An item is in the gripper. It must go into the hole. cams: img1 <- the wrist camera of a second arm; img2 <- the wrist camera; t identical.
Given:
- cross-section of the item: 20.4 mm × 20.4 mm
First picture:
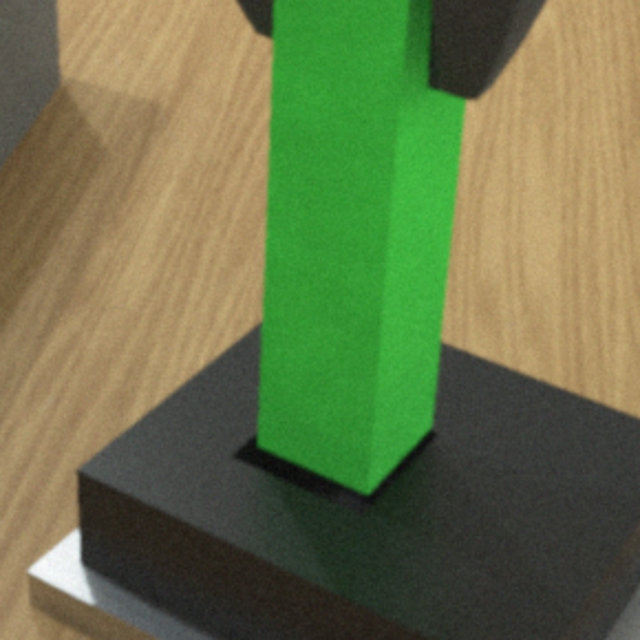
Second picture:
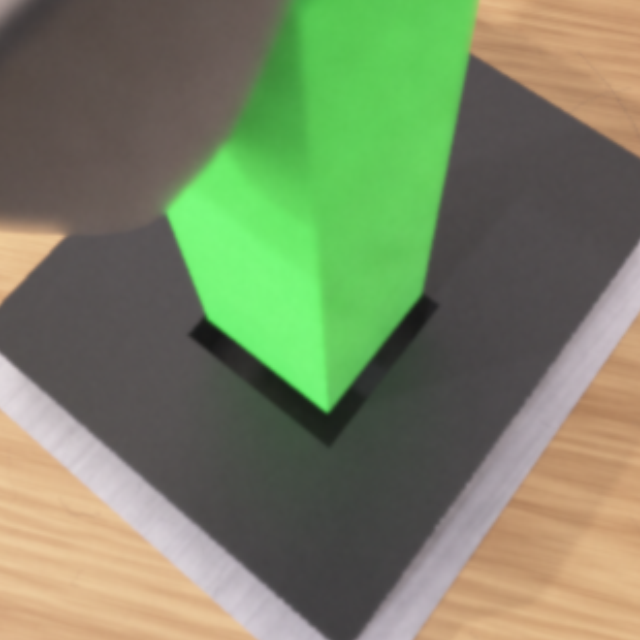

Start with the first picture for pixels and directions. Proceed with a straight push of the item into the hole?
Yes. It's lined up and straight, so push it straight in.
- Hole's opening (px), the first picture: (336, 445)
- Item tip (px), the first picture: (345, 437)
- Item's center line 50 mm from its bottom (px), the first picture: (365, 164)
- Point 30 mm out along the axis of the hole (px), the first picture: (347, 289)
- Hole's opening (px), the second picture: (313, 320)
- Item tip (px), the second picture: (315, 306)
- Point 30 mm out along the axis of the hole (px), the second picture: (305, 234)
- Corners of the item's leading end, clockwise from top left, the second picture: (303, 209), (421, 294), (327, 412), (208, 318)
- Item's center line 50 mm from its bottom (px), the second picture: (299, 126)
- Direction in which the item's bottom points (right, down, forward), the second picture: [0.04, 0.44, 0.90]
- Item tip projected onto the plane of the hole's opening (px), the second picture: (315, 310)
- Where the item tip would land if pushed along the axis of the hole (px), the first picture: (345, 445)
